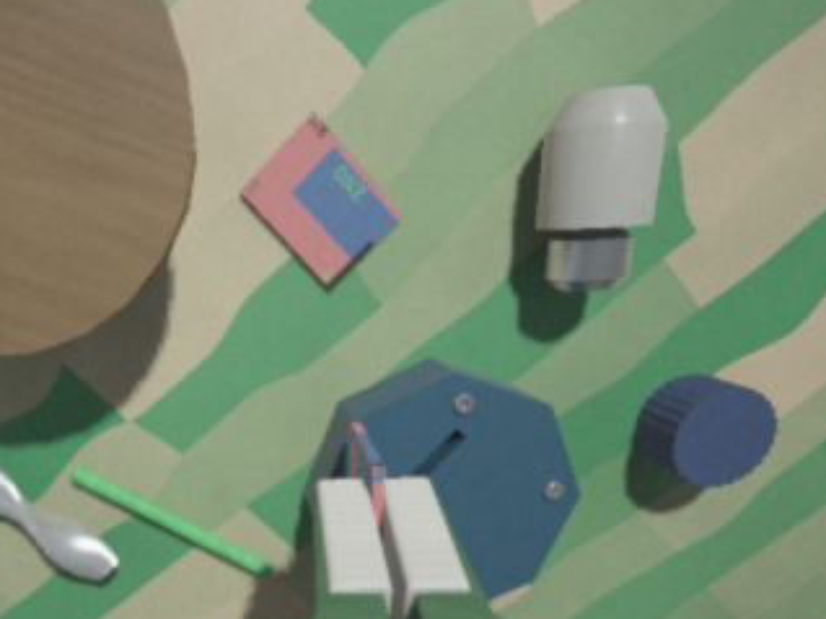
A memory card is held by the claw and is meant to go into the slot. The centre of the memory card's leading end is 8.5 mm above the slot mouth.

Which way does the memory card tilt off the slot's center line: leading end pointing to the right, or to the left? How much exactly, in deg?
right, 4.3 degrees

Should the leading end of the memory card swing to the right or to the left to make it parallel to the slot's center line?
left
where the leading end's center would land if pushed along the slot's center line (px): (348, 460)

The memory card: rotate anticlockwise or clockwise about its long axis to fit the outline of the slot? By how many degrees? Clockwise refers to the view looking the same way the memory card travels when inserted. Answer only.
clockwise, 43.9 degrees

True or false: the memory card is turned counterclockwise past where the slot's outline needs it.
True

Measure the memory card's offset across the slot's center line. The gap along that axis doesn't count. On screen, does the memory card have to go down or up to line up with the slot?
Down
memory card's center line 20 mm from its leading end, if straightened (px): (375, 505)
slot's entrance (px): (424, 470)
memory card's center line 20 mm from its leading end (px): (368, 502)
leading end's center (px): (355, 472)
